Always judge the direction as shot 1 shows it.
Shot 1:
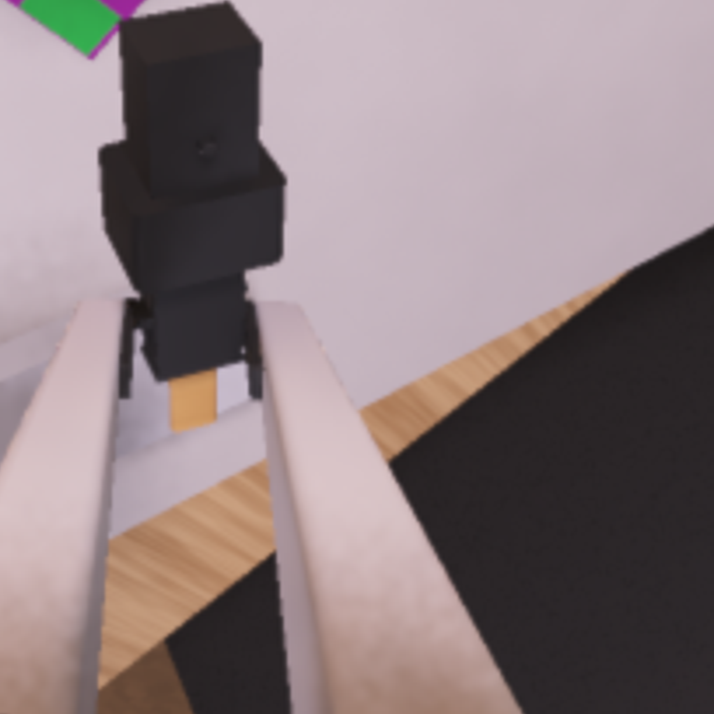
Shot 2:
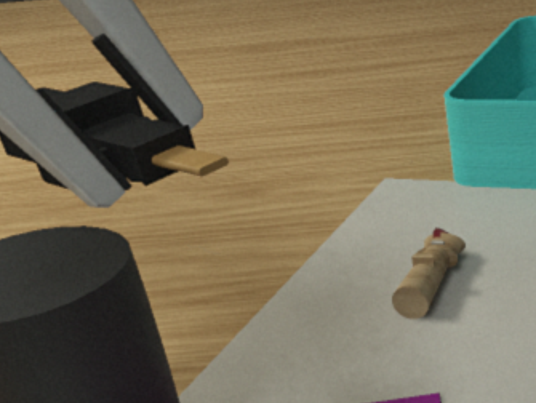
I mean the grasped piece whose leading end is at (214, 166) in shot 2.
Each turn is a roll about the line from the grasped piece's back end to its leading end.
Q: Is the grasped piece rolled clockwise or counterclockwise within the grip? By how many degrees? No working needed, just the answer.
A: 19.4° counterclockwise
